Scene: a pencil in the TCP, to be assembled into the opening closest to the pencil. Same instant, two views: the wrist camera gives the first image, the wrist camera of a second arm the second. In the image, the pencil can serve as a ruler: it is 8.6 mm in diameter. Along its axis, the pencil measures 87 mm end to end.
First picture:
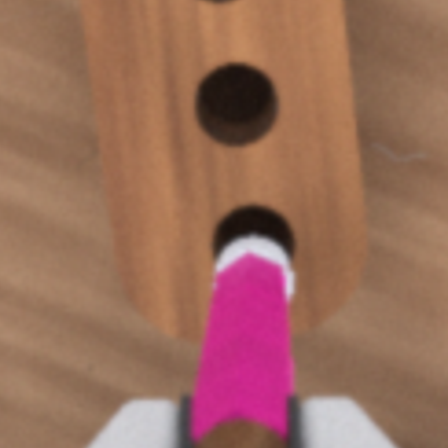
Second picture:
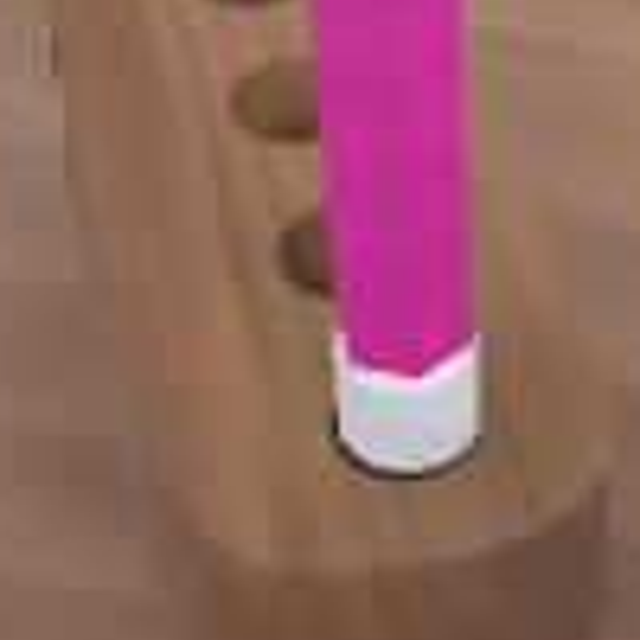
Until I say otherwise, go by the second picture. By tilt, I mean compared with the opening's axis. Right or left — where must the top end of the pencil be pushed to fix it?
It must be pushed to the right.
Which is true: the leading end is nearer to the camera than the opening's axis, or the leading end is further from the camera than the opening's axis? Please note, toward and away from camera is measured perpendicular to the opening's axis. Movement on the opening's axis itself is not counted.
Nearer
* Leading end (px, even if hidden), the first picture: [253, 272]
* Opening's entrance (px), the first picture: [253, 245]
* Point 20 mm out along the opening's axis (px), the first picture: [256, 283]
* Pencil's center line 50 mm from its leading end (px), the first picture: [245, 394]
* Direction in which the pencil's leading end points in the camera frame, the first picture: [0.03, -0.16, 0.99]
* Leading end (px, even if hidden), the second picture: [409, 430]
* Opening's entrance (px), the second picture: [404, 423]
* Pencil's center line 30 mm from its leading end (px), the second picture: [386, 52]
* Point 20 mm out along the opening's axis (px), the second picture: [399, 189]
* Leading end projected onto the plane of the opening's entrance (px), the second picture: [409, 455]
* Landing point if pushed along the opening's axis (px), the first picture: [253, 268]
